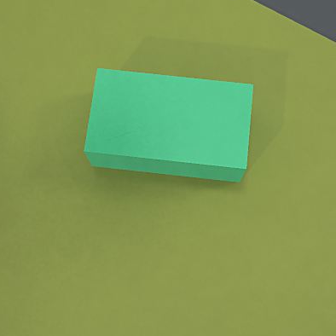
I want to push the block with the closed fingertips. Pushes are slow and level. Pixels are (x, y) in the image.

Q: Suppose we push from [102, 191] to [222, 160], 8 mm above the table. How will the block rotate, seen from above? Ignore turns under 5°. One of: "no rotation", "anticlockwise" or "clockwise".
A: anticlockwise

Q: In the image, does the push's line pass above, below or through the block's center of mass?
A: Below it

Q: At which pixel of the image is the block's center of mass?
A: [170, 126]

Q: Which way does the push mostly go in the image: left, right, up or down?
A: right
